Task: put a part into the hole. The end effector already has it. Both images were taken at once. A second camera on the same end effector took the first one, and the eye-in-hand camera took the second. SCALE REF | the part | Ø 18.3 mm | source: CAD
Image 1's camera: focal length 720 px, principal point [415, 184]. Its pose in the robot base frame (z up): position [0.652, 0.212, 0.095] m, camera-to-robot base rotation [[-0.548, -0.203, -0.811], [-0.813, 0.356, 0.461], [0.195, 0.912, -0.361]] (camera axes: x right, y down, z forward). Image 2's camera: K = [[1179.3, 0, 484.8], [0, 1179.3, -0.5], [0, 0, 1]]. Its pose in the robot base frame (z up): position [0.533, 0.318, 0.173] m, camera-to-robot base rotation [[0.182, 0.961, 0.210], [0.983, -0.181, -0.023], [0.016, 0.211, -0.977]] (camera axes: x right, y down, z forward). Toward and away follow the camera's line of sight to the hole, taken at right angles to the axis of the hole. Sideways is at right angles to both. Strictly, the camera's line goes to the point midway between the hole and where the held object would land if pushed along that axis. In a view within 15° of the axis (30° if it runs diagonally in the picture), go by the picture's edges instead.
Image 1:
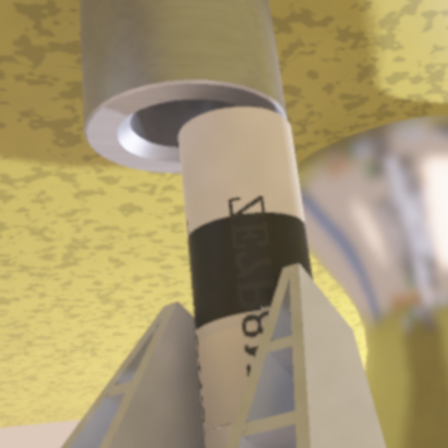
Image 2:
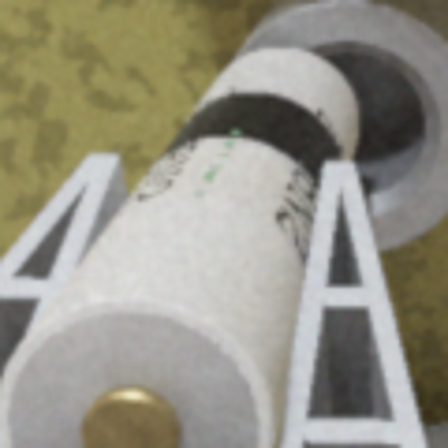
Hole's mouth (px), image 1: [190, 133]
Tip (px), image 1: [235, 132]
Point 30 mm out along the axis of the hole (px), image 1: [206, 305]
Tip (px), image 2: [283, 120]
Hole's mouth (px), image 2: [348, 131]
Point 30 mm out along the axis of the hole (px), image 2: [318, 230]
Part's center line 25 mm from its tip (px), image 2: [244, 199]
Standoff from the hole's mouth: 1.9 mm
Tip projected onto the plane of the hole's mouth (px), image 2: [285, 115]
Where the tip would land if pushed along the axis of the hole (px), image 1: [234, 122]
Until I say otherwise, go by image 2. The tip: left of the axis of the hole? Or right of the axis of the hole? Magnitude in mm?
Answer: 7.8 mm left
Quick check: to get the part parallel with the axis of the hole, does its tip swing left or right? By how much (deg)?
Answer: 0°
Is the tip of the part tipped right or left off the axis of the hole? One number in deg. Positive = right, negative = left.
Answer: 0
